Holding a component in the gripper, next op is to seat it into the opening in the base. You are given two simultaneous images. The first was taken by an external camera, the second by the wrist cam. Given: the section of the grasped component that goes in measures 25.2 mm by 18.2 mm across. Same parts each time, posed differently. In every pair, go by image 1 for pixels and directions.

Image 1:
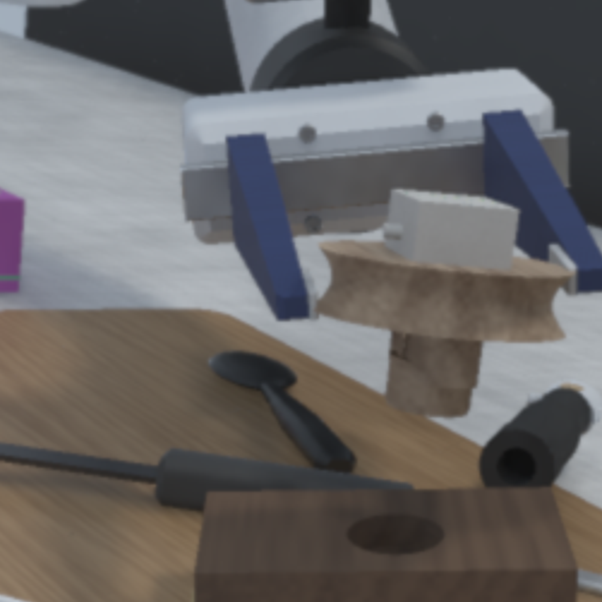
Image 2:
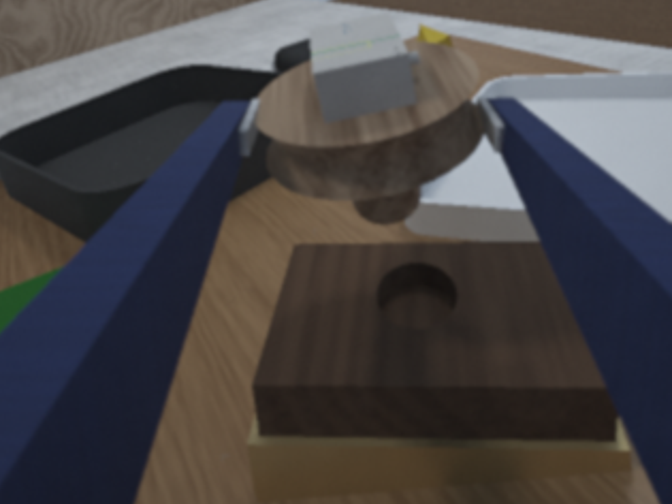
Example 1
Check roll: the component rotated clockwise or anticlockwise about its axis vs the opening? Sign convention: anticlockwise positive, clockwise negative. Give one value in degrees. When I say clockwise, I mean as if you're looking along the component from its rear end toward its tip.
+9
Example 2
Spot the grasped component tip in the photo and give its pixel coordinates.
(426, 407)

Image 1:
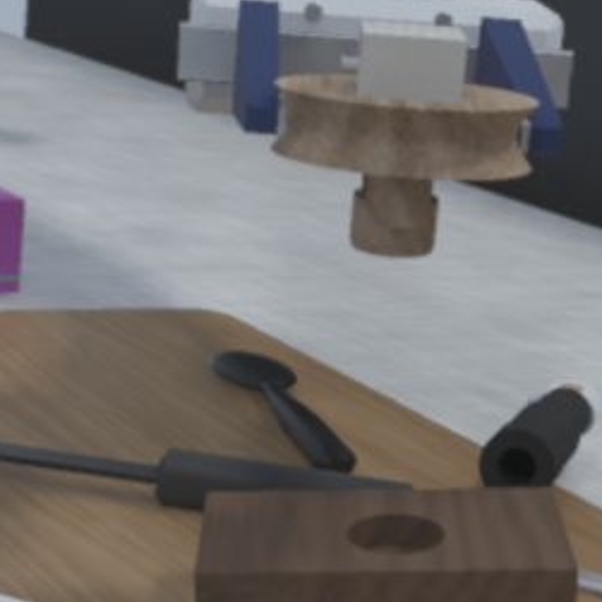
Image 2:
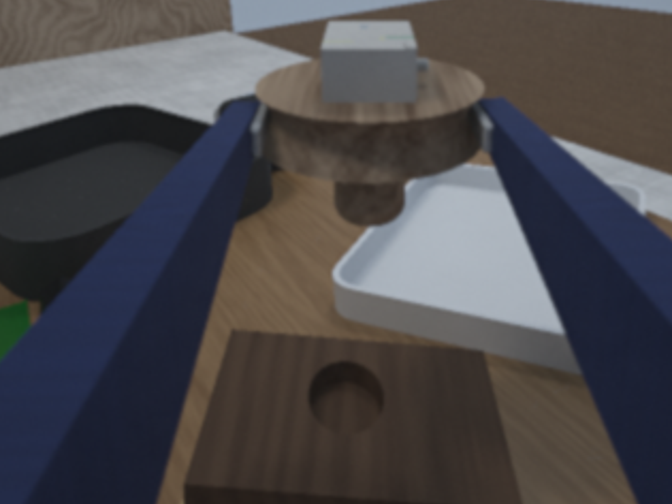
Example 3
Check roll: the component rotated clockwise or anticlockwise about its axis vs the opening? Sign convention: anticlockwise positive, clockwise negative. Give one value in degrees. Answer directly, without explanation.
0
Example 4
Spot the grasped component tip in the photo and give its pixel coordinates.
(391, 247)

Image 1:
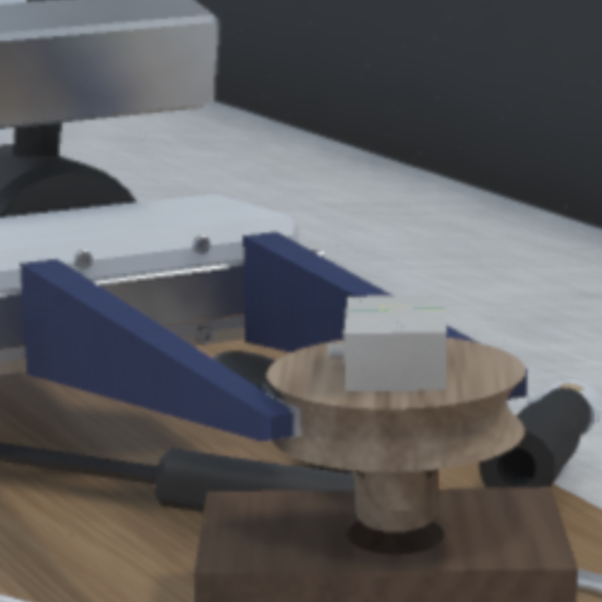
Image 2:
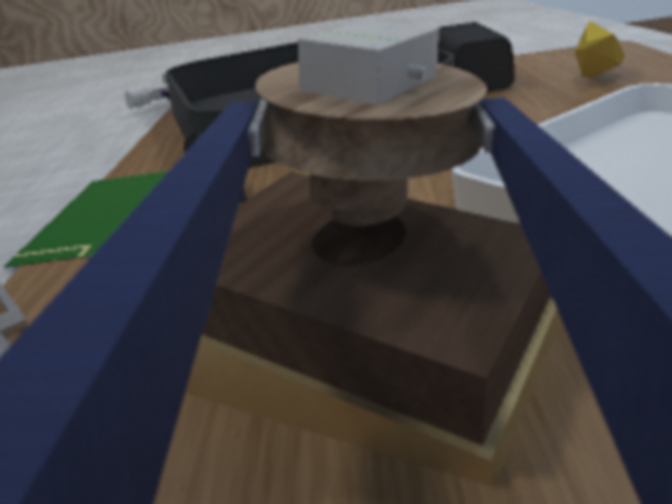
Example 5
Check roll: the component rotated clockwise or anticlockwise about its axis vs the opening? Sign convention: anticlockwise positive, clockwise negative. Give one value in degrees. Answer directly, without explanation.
-2
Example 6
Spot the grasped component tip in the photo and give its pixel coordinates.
(396, 512)

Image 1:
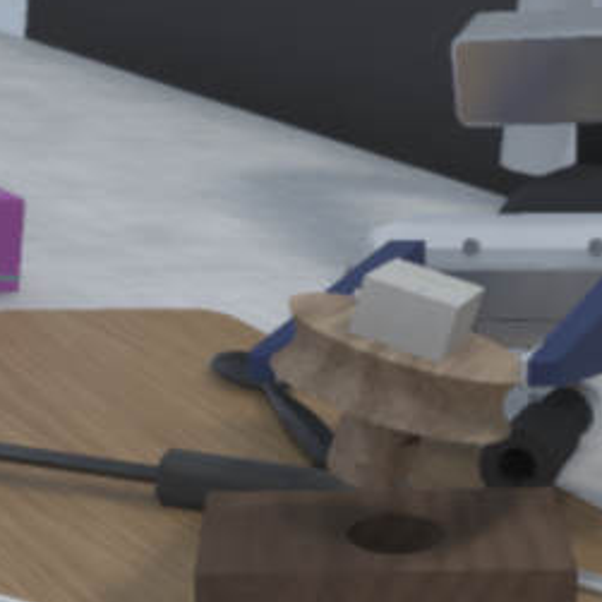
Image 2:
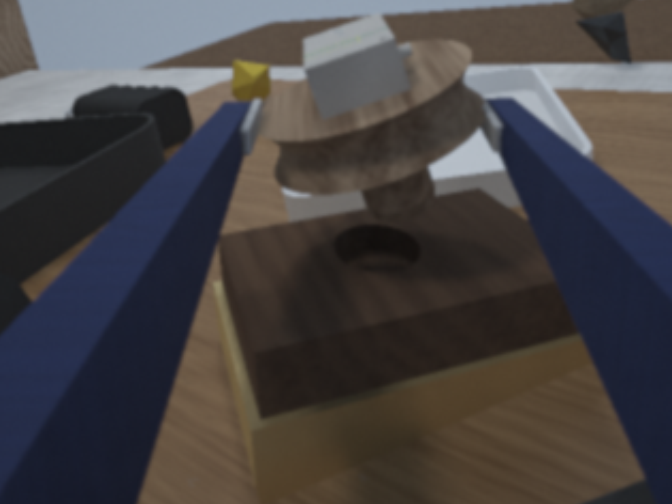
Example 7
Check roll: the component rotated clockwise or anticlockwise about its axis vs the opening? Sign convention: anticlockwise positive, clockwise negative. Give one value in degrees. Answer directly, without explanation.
-15
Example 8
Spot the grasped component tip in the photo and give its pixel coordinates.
(366, 474)

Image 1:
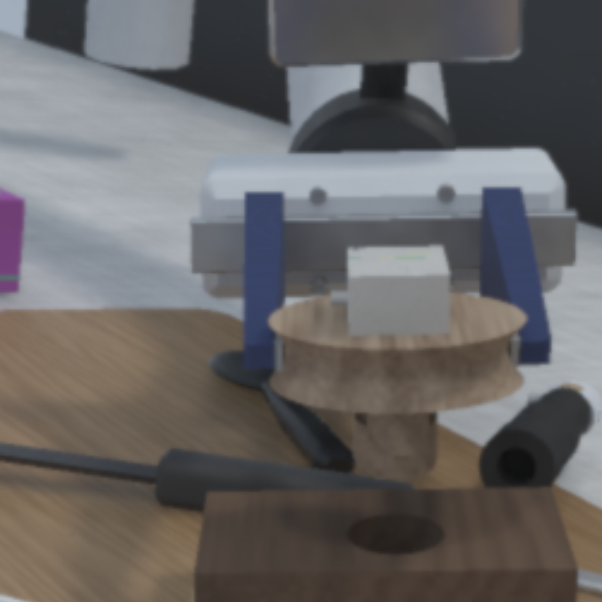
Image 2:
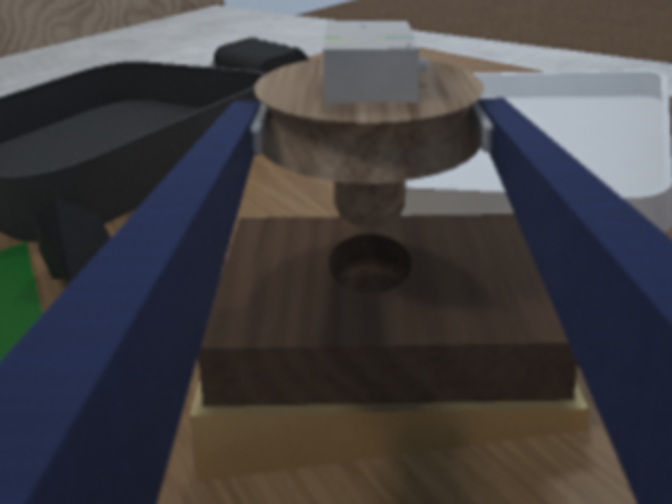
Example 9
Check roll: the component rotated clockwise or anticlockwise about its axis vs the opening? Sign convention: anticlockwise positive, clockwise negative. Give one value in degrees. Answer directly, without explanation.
0
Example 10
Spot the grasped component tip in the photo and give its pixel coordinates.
(395, 463)

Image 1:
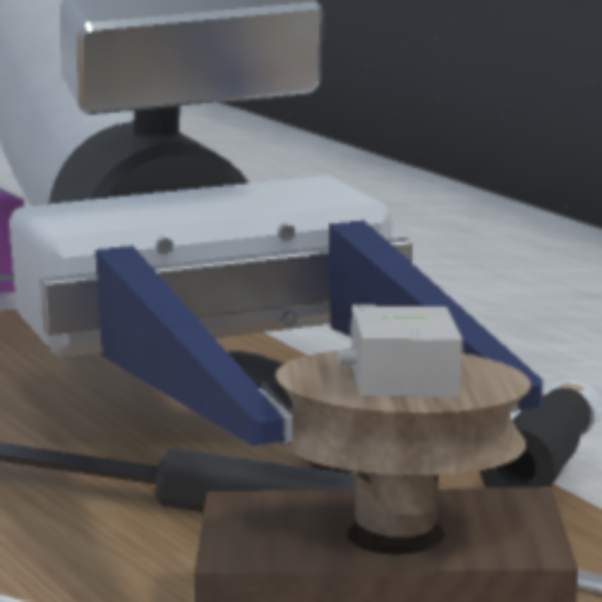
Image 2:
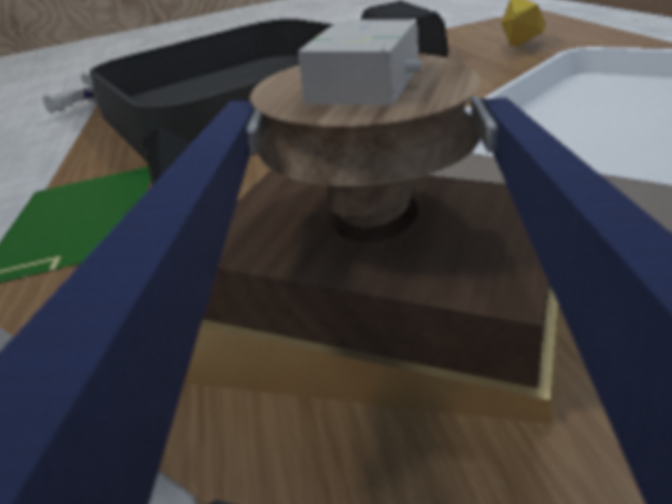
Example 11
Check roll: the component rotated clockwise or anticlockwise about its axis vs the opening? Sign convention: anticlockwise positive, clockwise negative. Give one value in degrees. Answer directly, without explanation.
+3
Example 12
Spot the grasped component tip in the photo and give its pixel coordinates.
(395, 519)
